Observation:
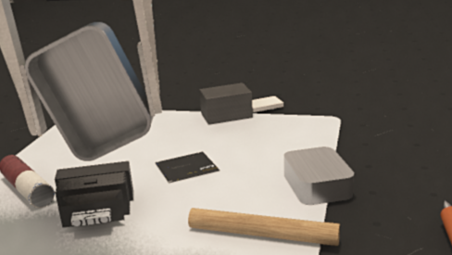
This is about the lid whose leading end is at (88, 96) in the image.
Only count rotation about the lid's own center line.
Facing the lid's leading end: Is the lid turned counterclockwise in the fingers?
yes
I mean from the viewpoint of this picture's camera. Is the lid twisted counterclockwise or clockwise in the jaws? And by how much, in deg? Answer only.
17 degrees counterclockwise
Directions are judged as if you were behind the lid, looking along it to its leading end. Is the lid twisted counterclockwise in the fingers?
no
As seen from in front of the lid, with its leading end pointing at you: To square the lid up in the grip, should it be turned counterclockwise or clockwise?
clockwise
